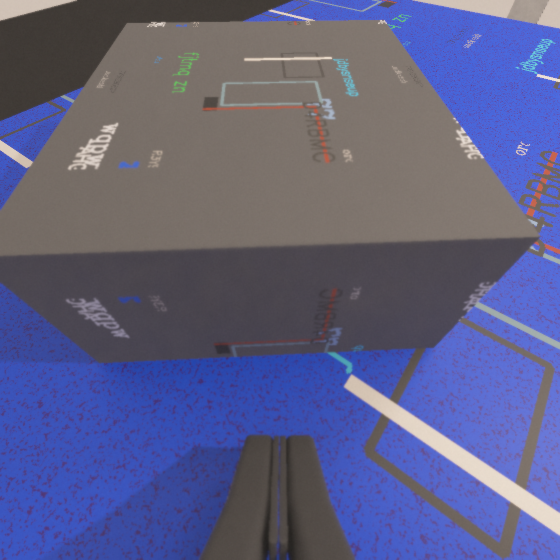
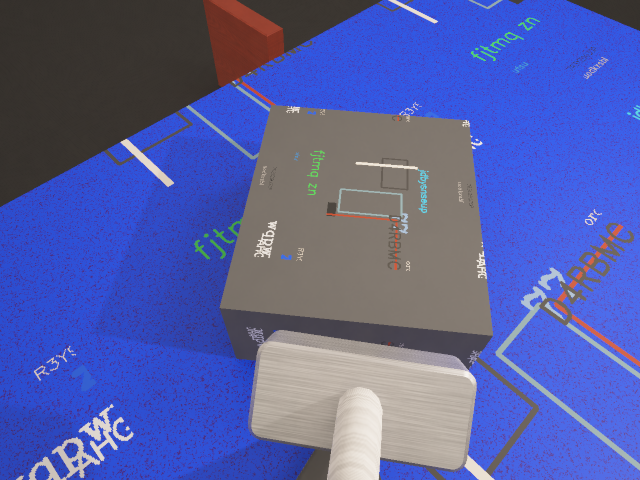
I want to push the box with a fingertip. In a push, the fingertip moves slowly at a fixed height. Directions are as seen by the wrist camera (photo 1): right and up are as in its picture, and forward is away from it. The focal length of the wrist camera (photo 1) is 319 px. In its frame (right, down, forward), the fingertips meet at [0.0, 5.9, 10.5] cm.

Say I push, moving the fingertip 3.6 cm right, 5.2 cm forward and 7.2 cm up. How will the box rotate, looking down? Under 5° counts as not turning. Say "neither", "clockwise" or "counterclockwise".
counterclockwise

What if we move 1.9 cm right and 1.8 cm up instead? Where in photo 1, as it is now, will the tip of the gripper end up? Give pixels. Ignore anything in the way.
[337, 402]

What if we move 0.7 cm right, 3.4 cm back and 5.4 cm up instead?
[308, 299]
